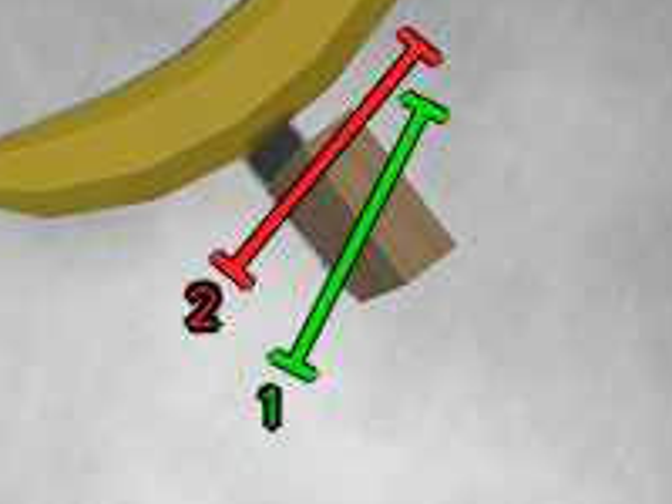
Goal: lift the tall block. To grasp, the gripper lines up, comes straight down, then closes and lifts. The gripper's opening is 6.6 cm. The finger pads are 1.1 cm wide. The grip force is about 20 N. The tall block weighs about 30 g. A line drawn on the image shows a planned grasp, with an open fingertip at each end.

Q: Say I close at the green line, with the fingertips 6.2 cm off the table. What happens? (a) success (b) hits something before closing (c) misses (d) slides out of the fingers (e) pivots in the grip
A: a
